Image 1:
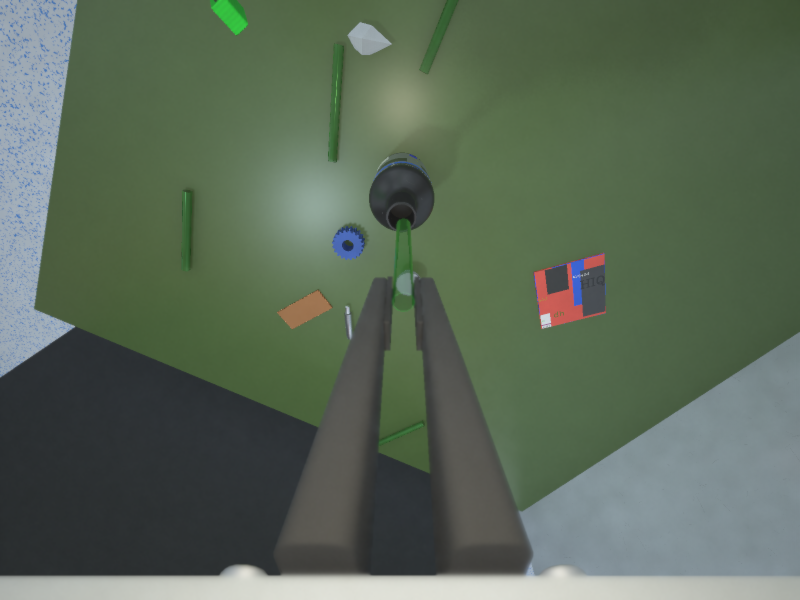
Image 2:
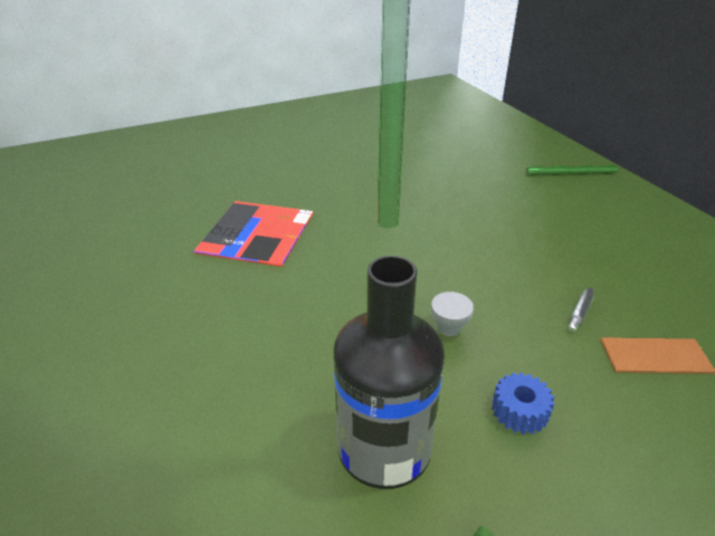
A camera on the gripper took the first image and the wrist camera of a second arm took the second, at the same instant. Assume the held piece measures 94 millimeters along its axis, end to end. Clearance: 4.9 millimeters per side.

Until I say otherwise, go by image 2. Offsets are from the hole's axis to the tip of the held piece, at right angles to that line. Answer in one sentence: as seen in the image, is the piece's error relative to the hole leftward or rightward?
Its error is leftward.
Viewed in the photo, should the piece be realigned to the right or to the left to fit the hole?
Right
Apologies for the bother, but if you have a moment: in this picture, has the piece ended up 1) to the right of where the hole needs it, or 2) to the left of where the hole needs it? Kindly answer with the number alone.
2
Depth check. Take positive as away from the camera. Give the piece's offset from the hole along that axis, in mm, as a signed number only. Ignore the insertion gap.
-1.5
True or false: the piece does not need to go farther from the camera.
False
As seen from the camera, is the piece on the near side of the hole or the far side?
near
